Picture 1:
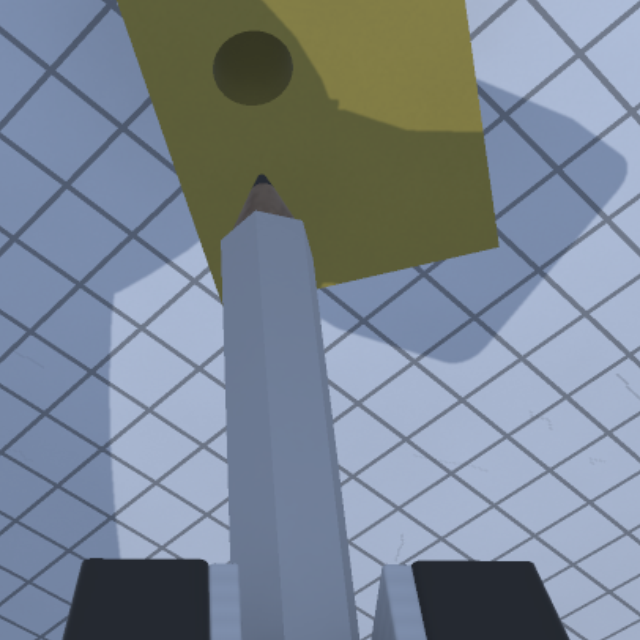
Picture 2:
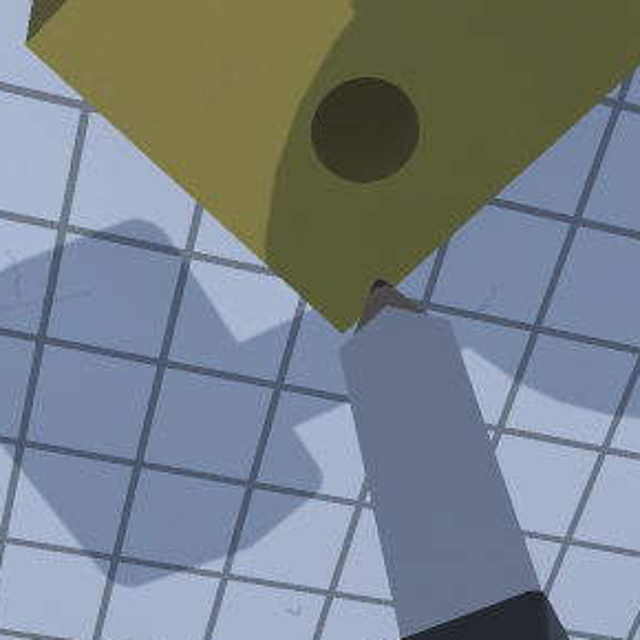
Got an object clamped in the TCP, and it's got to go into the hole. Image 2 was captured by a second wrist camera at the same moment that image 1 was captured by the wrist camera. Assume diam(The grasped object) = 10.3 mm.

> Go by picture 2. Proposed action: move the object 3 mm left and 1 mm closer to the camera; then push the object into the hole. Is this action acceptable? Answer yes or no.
No. That move goes the wrong way. Move the object 3 mm right and 1 mm closer to the camera. Then slide it straight in.
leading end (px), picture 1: (261, 178)
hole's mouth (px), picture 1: (252, 69)
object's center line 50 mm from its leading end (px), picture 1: (285, 489)
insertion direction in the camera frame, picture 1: [-0.02, -0.70, 0.72]
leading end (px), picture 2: (379, 284)
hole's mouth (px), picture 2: (365, 131)
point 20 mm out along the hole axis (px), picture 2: (389, 209)
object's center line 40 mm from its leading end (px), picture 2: (451, 543)
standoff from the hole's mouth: 32 mm
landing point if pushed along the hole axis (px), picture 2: (341, 146)
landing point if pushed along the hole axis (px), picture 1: (251, 49)

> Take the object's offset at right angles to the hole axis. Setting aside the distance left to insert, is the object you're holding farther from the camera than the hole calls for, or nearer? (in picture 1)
Nearer

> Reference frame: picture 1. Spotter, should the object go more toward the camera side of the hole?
No
